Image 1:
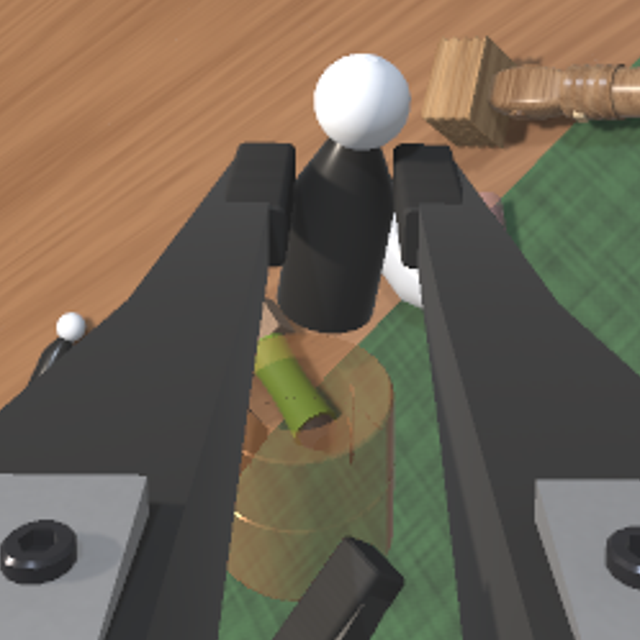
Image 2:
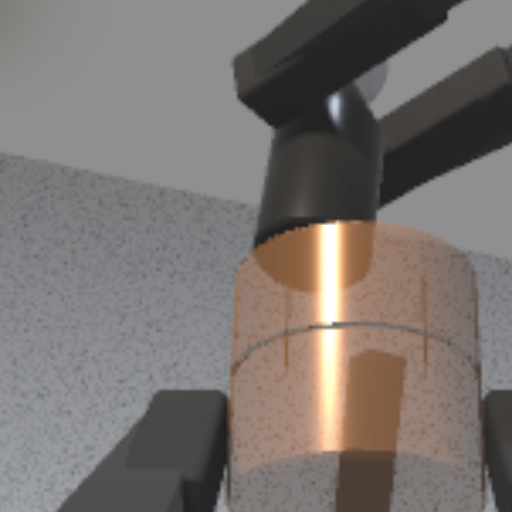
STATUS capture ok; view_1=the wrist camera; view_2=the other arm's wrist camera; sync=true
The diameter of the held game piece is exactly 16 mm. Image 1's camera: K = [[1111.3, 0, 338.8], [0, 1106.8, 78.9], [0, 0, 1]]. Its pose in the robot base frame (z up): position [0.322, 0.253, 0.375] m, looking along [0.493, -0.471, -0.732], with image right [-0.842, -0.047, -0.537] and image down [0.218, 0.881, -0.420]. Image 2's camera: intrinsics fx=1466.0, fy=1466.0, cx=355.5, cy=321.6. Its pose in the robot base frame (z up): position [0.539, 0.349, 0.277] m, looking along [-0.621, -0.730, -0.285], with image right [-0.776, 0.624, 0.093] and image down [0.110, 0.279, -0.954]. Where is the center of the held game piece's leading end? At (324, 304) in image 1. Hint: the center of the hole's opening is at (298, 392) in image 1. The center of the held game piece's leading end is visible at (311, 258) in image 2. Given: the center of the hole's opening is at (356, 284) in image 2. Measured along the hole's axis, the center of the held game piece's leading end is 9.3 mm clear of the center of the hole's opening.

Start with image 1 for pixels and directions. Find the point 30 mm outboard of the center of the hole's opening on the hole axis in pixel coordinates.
(292, 232)

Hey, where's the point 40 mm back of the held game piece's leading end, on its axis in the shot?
(365, 86)

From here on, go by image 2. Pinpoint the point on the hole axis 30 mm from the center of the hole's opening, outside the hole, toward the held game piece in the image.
(356, 91)

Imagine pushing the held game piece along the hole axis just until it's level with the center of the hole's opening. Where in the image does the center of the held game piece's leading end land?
(310, 320)

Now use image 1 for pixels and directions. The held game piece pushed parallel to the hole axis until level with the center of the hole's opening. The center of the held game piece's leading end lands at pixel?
(326, 349)

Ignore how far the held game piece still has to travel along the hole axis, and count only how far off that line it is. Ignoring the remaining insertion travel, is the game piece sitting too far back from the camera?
Yes.

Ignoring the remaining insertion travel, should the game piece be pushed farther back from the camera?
No.

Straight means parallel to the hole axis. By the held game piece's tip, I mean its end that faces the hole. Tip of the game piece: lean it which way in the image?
Right

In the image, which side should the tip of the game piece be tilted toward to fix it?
Right

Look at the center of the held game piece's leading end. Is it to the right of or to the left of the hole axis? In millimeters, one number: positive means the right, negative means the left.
5

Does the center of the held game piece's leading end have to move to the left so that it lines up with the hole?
yes

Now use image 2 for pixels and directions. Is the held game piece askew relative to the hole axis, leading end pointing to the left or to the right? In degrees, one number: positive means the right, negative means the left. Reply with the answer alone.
-6

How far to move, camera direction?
9 mm toward the camera.

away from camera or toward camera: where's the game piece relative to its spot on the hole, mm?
away from camera, 9 mm
